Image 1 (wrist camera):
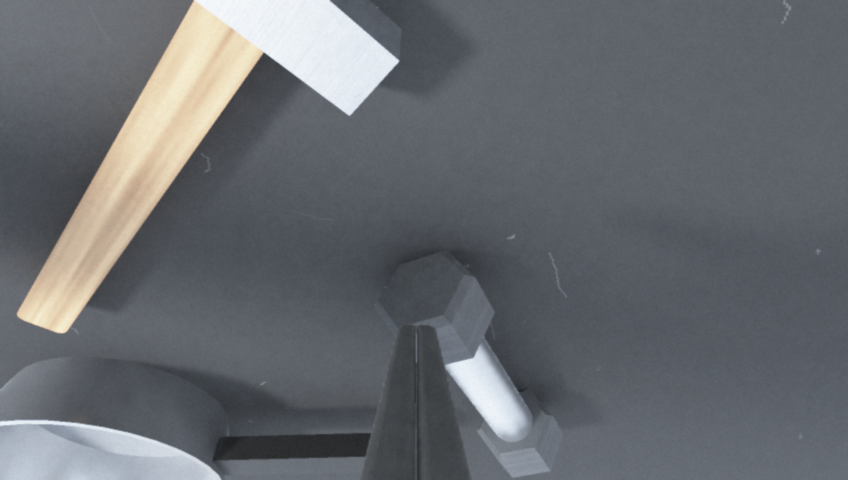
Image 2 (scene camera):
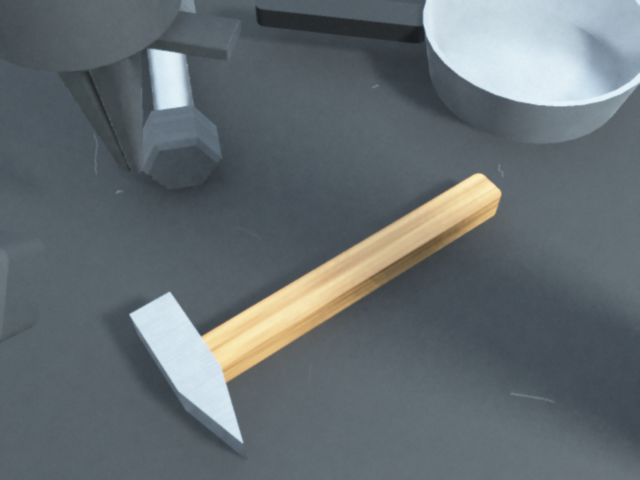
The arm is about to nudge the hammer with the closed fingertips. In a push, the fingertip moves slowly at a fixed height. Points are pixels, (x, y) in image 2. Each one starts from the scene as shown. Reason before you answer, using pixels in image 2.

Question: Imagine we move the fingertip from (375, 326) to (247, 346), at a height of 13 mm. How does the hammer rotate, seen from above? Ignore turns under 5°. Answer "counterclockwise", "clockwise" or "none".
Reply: Center of mass: (210, 353)
The line of the push goes through the center of mass.
The fingertip meets that side 65° from head-on, so it slides along it, and the force ends up right of the center of mass.
That turns it counterclockwise.
Answer: counterclockwise

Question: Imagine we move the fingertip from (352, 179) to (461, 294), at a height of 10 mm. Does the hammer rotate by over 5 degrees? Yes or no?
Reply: Center of mass: (210, 353)
Looking along the push, its line passes 125 mm left of the center of mass.
Pushing on the left turns it clockwise.
Answer: Yes
